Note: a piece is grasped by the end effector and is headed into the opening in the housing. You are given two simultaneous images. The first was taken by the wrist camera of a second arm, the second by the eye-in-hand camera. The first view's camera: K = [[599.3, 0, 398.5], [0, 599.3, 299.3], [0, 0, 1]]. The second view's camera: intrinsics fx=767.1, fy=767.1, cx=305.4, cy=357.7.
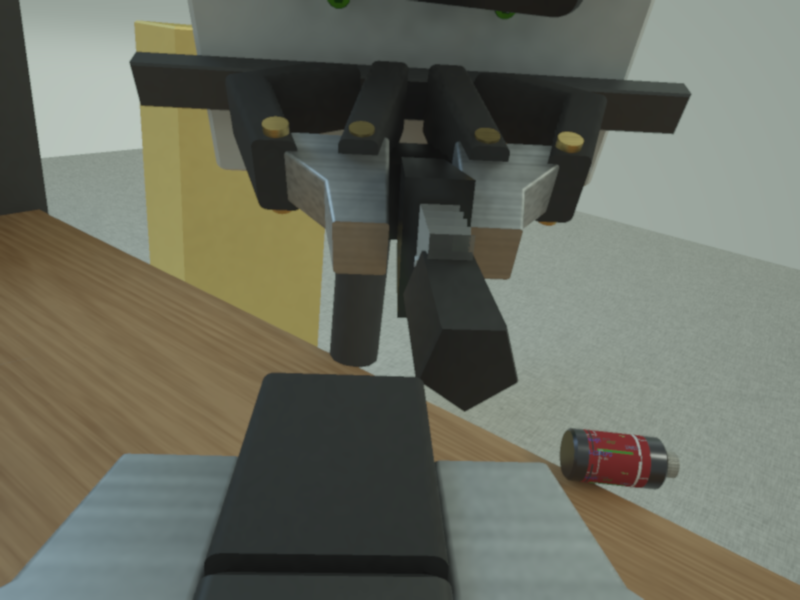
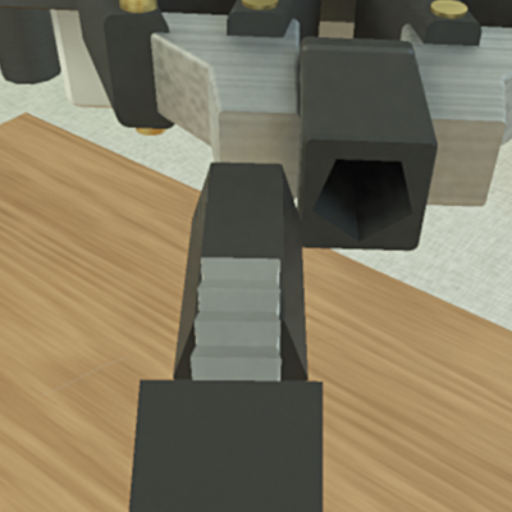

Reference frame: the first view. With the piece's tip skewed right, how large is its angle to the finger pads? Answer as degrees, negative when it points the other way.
1.0
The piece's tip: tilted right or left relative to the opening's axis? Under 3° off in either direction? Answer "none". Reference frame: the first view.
none
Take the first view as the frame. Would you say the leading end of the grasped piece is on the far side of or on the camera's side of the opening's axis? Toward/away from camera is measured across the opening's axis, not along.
Camera's side
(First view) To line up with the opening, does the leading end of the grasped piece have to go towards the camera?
No
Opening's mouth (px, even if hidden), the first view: (342, 440)
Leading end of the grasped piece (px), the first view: (470, 368)
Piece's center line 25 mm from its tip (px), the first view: (440, 272)
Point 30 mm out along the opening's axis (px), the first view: (354, 299)
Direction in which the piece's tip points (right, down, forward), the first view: [0.05, 0.42, -0.91]
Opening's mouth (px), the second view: (364, 198)
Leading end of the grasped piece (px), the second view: (246, 201)
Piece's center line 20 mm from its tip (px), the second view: (240, 353)
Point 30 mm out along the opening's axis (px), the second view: (390, 420)
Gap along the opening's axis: 7 mm
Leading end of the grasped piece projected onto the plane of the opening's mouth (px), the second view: (249, 162)
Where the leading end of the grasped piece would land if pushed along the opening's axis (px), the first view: (481, 408)
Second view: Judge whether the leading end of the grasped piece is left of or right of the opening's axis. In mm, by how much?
Left, 12 mm
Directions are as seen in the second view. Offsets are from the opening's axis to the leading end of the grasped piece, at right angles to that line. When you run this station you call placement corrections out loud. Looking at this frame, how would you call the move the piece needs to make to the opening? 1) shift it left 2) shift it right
2
